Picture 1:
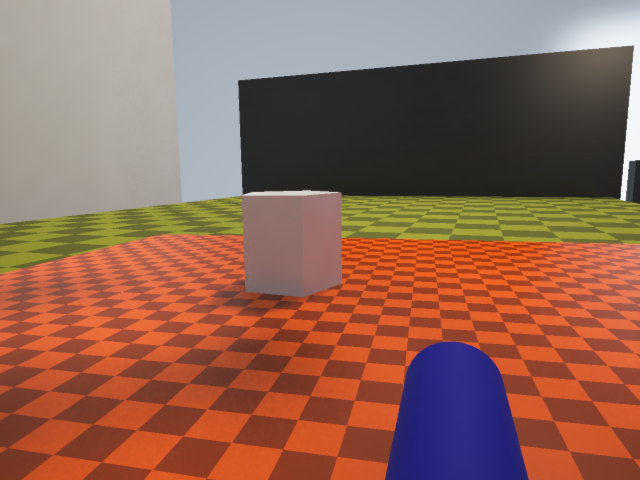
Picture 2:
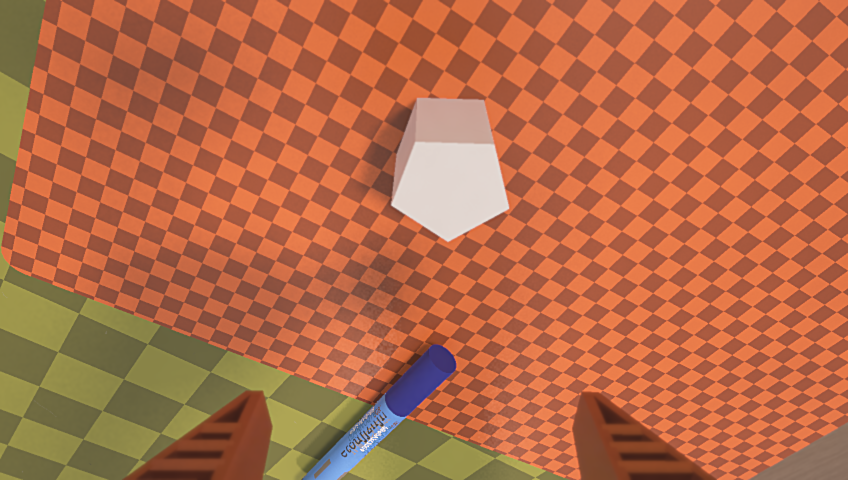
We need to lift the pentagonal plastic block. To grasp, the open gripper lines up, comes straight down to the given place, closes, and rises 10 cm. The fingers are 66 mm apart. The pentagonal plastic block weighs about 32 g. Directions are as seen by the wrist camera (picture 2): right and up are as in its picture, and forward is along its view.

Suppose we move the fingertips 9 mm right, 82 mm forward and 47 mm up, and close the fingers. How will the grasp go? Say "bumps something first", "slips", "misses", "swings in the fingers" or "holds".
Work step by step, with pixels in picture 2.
Open fingertips: (359, 209) and (538, 209)
Their height above the table: 17 mm
Way in: clear.
The fingers overlap it by 19 mm from their tips.
They meet a corner or a slope.
That's too steep for friction to hold.
Answer: slips
